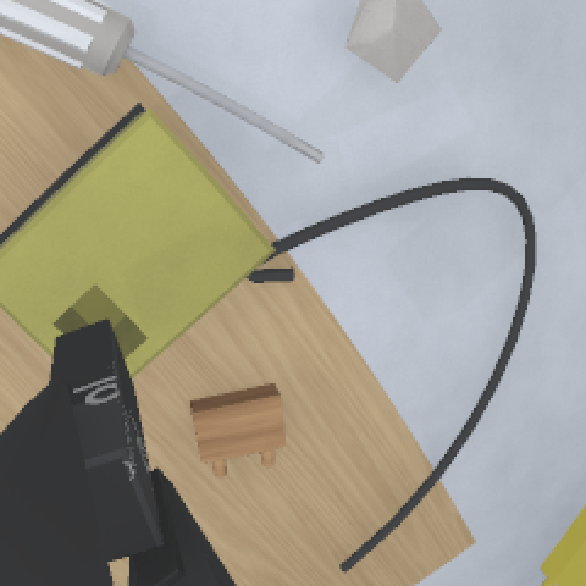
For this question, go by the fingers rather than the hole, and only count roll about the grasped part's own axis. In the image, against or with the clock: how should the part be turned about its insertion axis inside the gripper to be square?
against the clock
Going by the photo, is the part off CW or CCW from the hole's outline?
It's off 23° CW.
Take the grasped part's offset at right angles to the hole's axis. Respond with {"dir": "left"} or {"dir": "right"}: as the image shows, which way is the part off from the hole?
{"dir": "left"}
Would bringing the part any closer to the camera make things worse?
Yes
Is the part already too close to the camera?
Yes
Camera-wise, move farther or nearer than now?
Farther
